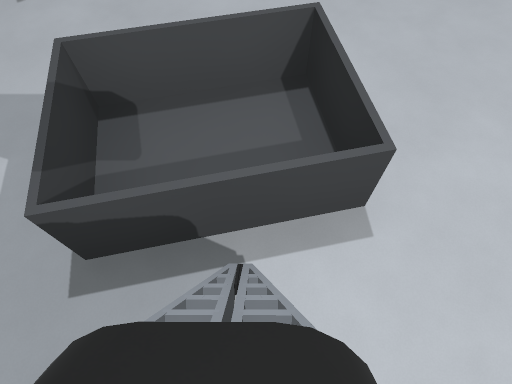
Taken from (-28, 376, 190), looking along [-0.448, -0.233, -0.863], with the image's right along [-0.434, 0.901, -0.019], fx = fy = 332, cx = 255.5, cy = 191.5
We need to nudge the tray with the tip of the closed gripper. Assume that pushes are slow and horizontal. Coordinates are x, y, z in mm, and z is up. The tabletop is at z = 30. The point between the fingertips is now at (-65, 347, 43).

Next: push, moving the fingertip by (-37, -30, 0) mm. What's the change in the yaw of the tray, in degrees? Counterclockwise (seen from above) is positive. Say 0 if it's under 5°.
0

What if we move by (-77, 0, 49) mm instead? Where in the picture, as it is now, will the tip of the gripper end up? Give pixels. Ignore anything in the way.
(315, 74)

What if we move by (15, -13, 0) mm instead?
(199, 286)

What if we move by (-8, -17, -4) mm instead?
(217, 240)

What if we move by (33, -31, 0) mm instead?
(140, 306)
